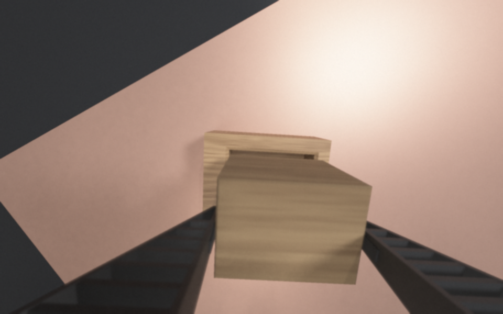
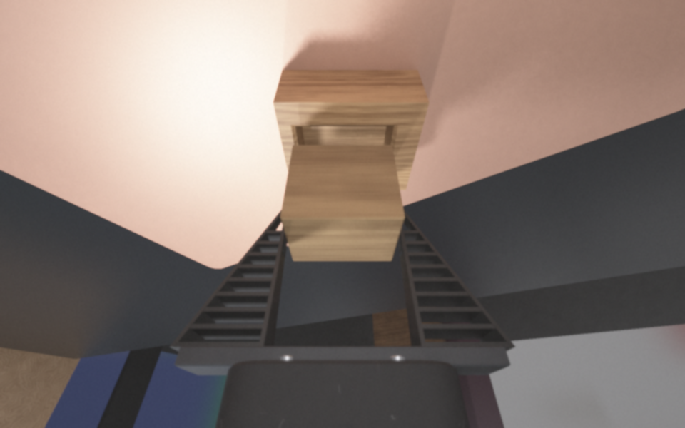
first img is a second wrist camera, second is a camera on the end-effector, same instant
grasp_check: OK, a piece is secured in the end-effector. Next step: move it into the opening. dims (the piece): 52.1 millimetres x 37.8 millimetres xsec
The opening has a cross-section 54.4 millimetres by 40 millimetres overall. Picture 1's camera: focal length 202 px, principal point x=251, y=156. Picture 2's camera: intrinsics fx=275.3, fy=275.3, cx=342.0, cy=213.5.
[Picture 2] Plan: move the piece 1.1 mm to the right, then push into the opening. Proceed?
Yes. It's already straight, so go ahead.
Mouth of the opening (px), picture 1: x=269, y=183
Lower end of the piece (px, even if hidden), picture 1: x=273, y=189
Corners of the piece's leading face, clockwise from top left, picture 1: x=231, y=155, x=320, y=161, x=313, y=220, x=228, y=215
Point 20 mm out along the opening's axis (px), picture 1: x=273, y=194
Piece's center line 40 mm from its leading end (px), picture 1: x=286, y=223
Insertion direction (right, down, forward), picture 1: [-0.01, -0.17, 0.98]
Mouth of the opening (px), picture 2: x=344, y=156
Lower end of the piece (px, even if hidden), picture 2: x=342, y=170
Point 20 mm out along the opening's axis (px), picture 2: x=344, y=180
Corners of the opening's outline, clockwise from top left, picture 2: x=294, y=128, x=394, y=128, x=385, y=179, x=303, y=179
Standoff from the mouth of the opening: 12.2 mm
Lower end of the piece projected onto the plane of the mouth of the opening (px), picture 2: x=342, y=157
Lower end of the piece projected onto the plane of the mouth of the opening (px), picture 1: x=271, y=182
